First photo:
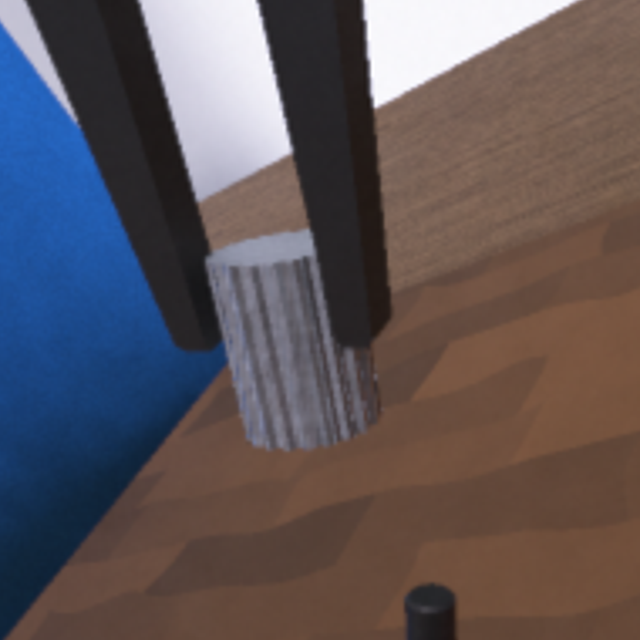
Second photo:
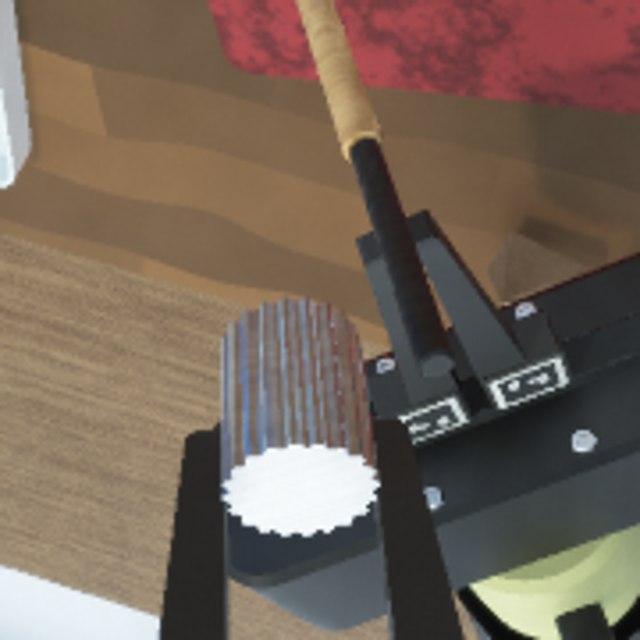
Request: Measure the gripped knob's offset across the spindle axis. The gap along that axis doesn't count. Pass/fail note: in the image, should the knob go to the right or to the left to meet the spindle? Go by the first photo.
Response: To the right
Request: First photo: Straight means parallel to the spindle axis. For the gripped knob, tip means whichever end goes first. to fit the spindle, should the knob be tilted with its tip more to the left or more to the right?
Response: left
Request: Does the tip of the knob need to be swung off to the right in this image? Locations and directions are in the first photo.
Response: No.
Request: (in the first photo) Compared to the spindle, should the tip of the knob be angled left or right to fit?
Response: Left.
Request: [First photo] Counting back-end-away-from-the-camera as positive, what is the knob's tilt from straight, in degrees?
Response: 2.6 degrees
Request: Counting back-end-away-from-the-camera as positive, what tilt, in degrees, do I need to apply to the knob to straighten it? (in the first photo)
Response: -2.6 degrees
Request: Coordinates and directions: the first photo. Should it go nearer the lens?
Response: Yes
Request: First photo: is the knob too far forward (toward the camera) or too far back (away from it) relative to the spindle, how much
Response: too far back, 25.8 mm
